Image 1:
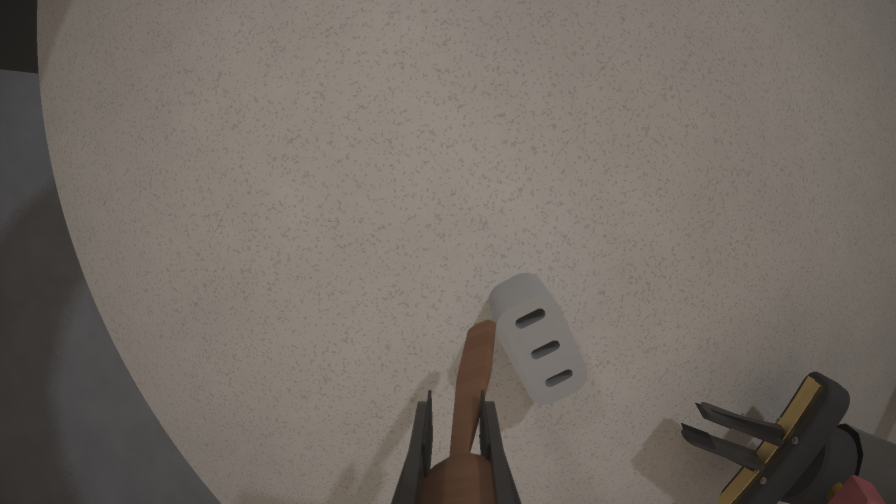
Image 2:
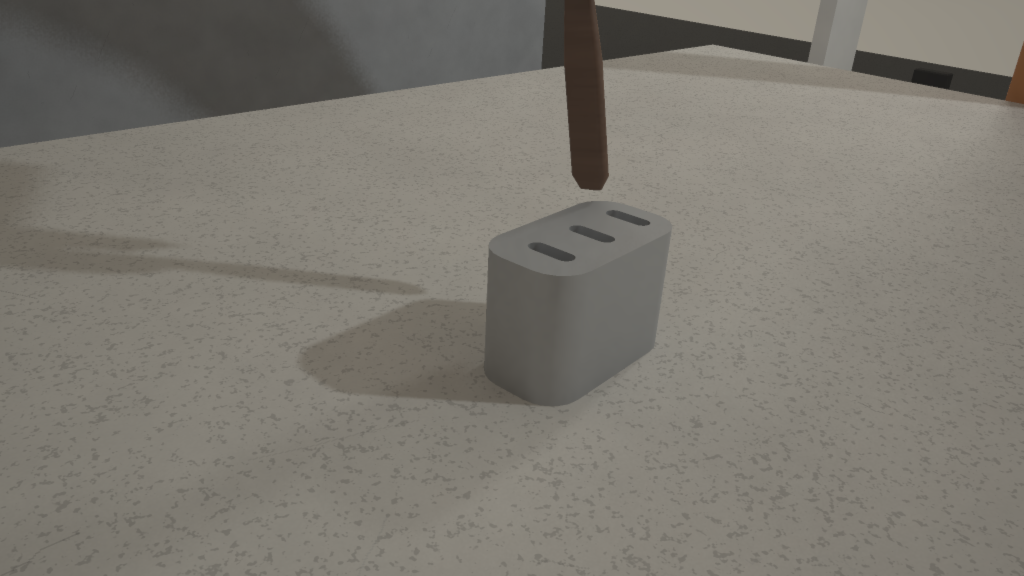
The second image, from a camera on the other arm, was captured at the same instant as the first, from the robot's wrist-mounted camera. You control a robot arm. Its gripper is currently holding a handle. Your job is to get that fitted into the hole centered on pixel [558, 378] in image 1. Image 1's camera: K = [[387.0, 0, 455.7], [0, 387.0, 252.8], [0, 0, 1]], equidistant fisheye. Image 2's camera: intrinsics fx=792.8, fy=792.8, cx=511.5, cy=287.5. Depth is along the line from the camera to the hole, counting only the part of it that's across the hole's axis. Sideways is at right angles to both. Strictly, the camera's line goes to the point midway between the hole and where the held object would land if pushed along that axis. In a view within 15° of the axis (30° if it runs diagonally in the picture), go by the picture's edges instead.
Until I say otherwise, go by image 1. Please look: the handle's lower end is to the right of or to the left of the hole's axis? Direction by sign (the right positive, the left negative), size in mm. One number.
-23.2

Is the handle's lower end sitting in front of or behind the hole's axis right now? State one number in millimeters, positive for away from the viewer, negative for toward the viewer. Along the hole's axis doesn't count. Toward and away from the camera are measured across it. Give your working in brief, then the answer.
Image 1: leading end at (482, 324), hole at (558, 378)
Image 2: leading end at (591, 188), hole at (551, 251)
Let g be the gap along the axis, d the offset away from image 1's camera, and s the offset to the right in image 1
s ≈ -23.2 mm
In image 1 it looks -33.2 mm out along the axis: 0.56 g + 0.82 d + 0.09 s = -33.2
In image 2 it looks 19.2 mm out along the axis: 0.91 g - 0.29 d - 0.28 s = 19.2
Solving: g = 1.5 mm, d = -39.0 mm
Final answer: -39.0

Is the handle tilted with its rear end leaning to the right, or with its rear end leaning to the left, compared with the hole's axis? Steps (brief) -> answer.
Leading end at (482, 324)
50 mm back along its center line: (469, 402)
If it were straight, that would be at (493, 389)
The difference has a component of 28.0 px to the left
At about 3.38 px/mm, that's 28.0 / 3.38 = 8.3 mm
Its rear end leans asin(8.3 / 50) = 10° that way, so its leading end points to the right
Final answer: left

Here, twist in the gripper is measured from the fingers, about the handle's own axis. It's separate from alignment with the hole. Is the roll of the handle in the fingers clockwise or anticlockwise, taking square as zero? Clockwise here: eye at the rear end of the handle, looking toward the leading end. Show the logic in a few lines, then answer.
Across its leading end, its midline runs from (474, 327) to (490, 320)
Square in the fingers, that would run from (473, 323) to (491, 324)
So it's rolled about 27° anticlockwise
Final answer: anticlockwise

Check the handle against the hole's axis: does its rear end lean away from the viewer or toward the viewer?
away

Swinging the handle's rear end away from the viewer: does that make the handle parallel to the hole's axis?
no
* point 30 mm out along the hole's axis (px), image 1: (576, 416)
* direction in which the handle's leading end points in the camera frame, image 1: [0.14, -0.31, 0.94]
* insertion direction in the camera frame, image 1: [0.00, -0.21, 0.98]
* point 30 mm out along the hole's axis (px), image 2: (560, 131)
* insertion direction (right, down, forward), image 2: [-0.05, 0.89, 0.45]
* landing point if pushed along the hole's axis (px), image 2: (590, 193)
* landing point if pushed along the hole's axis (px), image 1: (482, 322)
